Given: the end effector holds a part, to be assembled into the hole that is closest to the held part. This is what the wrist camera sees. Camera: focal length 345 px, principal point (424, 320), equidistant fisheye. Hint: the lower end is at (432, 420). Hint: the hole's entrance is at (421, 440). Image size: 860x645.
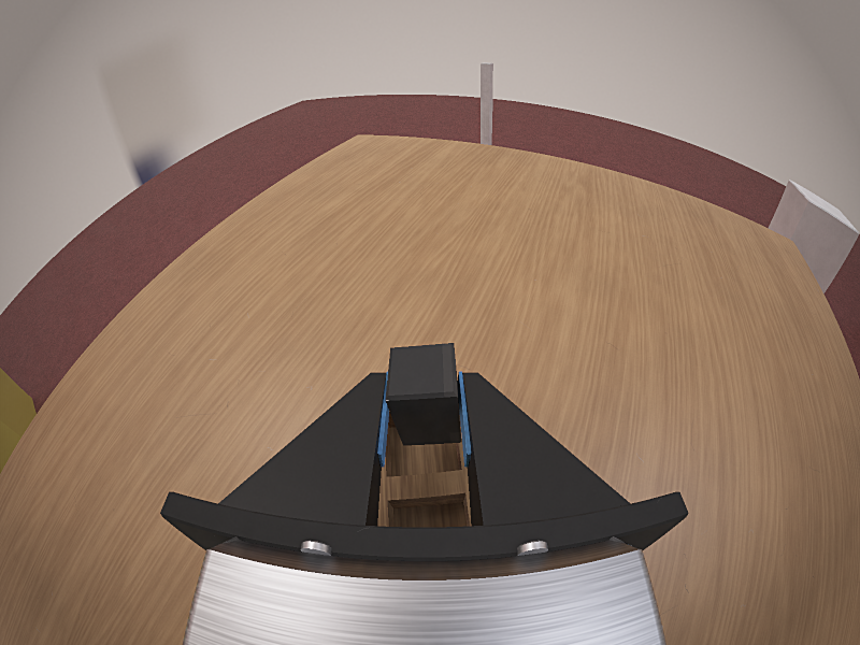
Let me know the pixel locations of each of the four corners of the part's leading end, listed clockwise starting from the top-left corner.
(408, 401), (456, 398), (458, 441), (406, 444)
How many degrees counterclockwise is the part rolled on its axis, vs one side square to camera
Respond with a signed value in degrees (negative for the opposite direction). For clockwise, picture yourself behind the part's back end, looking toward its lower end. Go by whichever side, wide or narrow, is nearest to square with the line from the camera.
-10
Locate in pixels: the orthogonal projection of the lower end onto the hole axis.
(418, 427)
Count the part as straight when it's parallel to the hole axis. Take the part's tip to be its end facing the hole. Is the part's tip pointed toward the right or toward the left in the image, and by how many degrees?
Toward the right, 3°
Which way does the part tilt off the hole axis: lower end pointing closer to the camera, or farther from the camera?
closer
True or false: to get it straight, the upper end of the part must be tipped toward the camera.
True
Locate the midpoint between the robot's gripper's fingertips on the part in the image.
(424, 379)
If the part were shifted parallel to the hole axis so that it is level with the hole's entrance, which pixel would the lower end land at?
(433, 434)
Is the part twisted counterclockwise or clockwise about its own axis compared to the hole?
clockwise
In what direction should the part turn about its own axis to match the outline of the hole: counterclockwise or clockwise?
counterclockwise
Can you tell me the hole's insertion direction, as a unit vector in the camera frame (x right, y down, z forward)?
[0.06, 0.68, 0.73]
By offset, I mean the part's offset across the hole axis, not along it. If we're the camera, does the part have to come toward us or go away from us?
toward us
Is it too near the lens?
No
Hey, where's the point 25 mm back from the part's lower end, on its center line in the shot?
(421, 371)
